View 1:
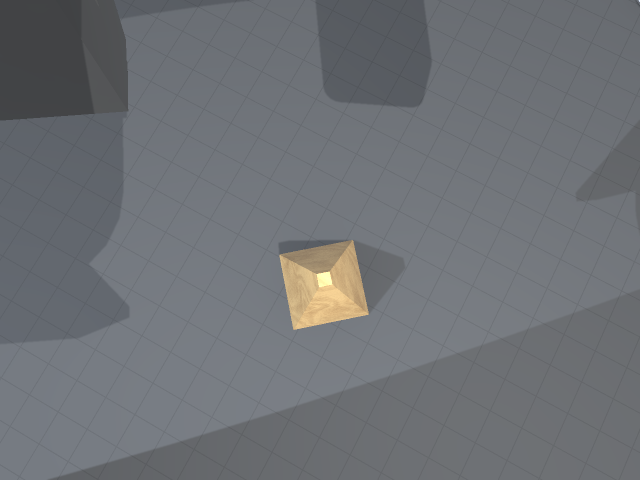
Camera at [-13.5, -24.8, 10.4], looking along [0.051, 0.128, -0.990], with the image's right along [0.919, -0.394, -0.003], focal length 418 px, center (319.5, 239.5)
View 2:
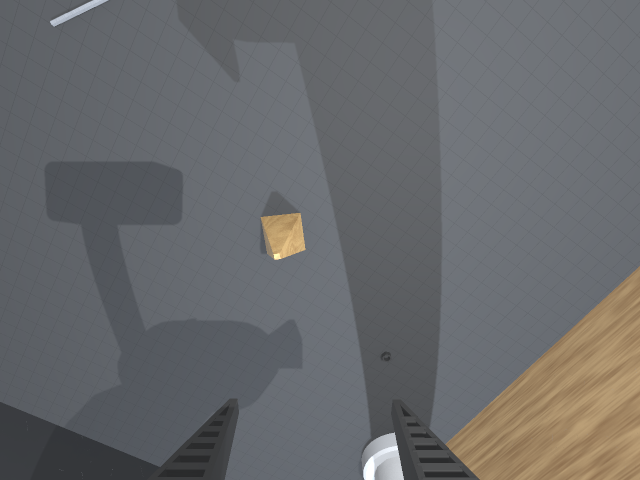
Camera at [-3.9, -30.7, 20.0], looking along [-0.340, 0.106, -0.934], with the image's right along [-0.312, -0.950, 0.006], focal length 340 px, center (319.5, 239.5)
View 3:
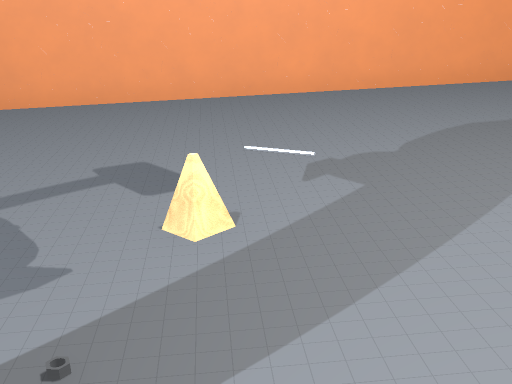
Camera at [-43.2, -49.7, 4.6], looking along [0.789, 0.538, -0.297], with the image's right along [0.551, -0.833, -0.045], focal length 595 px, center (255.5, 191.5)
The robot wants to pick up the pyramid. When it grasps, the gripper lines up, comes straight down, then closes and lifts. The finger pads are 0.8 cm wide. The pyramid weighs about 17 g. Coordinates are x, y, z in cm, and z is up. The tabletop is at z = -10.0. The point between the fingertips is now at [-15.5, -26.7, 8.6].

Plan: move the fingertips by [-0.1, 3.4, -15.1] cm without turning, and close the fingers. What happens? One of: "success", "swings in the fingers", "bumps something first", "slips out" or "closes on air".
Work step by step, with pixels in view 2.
Open fingertips: [240, 275] and [318, 275]
Their height above the table: 3.5 cm
Way in: clear.
Between the pads: nothing. They close 1.3 cm to the side of it.
Answer: closes on air

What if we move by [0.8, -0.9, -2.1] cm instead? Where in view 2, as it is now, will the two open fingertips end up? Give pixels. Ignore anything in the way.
[259, 355] and [398, 356]

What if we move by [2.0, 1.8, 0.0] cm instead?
[179, 381] and [338, 382]
